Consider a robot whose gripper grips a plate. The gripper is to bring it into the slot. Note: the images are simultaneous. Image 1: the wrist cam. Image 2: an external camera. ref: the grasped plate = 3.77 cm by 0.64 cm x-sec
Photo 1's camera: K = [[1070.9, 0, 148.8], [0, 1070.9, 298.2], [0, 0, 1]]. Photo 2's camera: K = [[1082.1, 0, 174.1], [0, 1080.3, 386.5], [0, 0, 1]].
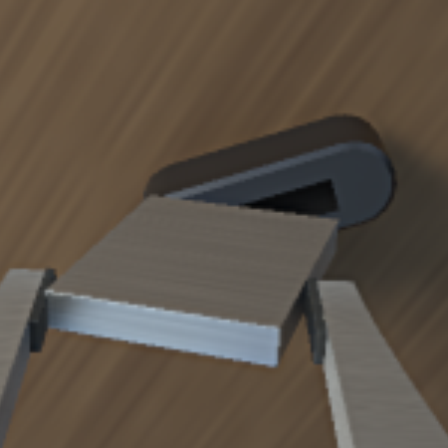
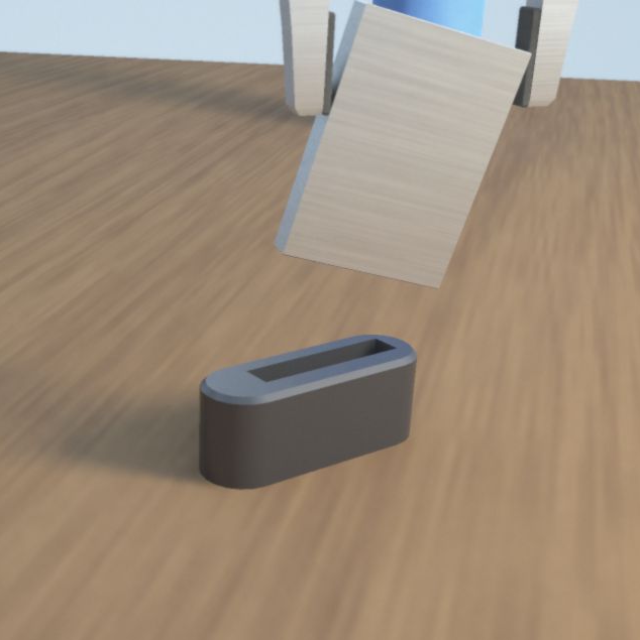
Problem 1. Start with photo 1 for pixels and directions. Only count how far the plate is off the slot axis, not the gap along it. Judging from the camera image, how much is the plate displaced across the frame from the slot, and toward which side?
2 mm toward the left
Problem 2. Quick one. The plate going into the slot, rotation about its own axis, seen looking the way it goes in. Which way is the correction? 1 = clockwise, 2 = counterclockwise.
2
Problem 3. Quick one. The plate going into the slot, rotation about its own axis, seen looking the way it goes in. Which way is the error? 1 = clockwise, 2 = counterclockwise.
1
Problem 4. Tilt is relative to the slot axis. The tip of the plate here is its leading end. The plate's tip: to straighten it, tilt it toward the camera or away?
Toward, by 4.1°.
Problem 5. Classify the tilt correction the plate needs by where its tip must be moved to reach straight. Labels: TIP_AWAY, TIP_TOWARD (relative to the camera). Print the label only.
TIP_TOWARD
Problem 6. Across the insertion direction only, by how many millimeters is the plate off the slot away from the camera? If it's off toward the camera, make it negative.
-9 mm
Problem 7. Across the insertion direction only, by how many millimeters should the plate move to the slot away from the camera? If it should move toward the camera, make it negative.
+9 mm
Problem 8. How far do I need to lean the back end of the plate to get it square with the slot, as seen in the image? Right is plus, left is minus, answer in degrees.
15.4°
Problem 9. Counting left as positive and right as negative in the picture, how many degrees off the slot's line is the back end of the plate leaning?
15.4°
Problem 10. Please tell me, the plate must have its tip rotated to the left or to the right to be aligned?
To the left.
